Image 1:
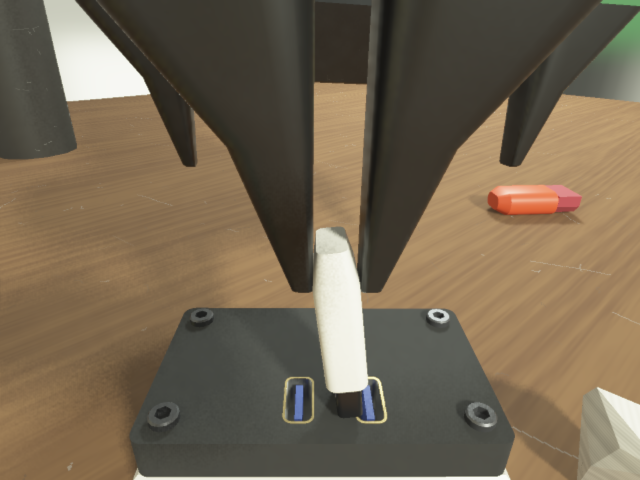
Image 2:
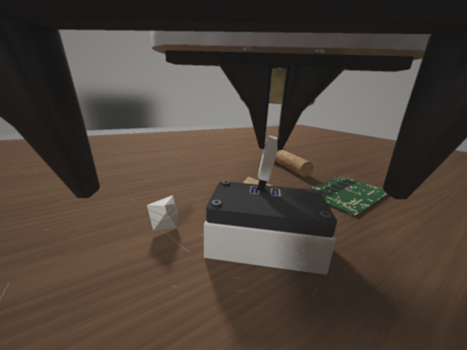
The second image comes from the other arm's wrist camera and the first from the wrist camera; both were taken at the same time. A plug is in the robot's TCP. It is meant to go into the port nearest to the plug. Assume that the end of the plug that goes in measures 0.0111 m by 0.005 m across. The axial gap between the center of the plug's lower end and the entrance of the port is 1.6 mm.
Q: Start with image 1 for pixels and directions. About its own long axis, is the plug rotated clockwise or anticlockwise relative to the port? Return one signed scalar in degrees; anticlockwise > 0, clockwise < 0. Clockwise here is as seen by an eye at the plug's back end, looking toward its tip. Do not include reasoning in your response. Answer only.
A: 0
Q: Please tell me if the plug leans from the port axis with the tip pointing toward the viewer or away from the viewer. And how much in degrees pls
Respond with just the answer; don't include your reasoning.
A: 1 degree away
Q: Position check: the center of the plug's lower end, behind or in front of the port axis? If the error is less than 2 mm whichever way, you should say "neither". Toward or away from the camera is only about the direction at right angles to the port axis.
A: neither
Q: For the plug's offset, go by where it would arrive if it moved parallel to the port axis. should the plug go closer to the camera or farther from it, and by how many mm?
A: farther from the camera, 1.5 mm
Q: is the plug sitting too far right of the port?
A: no
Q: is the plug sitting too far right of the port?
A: no
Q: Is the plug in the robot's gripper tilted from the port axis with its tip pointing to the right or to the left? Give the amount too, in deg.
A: 7 degrees right
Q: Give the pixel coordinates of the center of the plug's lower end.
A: (348, 396)
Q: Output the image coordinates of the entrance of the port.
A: (368, 398)
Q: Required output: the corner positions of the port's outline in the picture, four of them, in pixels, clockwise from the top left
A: (353, 378), (377, 378), (385, 421), (358, 421)
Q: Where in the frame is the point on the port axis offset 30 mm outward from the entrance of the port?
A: (379, 272)
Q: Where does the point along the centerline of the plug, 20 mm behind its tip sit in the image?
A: (339, 315)
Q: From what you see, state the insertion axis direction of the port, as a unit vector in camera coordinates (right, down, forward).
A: [-0.01, 0.89, 0.45]
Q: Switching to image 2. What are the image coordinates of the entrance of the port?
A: (254, 190)
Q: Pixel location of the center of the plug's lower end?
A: (261, 187)
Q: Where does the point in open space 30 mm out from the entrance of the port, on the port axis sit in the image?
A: (258, 147)
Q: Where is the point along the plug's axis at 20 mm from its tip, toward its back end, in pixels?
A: (267, 160)
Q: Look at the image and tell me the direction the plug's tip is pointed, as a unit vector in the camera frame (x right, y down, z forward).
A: [-0.17, 0.92, 0.36]
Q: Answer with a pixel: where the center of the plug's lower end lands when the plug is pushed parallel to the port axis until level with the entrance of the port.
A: (260, 190)
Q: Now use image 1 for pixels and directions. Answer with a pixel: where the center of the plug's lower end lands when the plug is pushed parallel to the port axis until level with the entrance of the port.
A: (348, 402)
